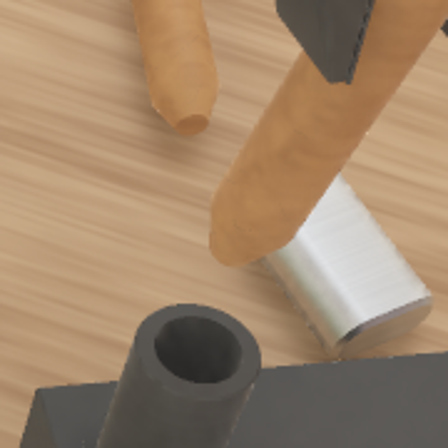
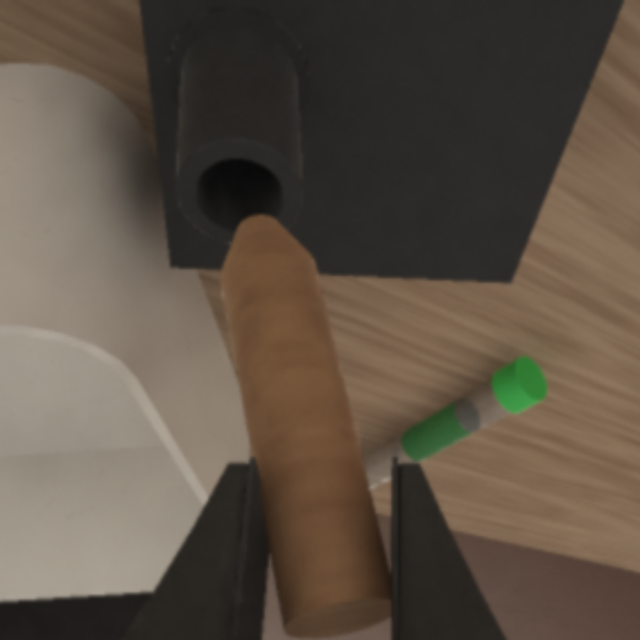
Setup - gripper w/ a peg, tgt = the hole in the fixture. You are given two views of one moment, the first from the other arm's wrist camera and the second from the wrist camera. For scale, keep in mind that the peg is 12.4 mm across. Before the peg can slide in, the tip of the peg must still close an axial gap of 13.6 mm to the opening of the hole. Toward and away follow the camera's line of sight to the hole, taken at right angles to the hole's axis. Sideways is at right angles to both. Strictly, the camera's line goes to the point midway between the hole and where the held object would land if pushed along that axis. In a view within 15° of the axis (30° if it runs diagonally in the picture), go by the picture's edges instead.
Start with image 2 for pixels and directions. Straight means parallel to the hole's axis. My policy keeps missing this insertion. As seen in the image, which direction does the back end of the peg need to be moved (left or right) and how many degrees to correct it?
Left, 9 degrees

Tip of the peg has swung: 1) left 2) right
1

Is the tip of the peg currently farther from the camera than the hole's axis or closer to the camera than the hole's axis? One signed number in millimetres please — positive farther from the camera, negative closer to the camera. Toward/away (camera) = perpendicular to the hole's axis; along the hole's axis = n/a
-6

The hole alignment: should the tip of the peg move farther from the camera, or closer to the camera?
farther

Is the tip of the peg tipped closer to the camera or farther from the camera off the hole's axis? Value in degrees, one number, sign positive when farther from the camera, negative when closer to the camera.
-4

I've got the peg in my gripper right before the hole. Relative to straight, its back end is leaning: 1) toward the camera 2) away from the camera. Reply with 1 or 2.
2
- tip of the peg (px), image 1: (229, 251)
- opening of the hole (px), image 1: (198, 349)
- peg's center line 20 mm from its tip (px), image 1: (296, 149)
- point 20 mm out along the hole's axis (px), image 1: (237, 250)
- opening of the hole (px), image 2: (240, 197)
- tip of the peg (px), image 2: (259, 232)
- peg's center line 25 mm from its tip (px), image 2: (293, 393)
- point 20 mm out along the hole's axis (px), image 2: (240, 301)
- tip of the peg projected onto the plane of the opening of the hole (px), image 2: (257, 162)
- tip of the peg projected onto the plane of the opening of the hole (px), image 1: (203, 317)

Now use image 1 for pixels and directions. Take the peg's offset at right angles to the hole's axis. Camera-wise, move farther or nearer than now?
Nearer
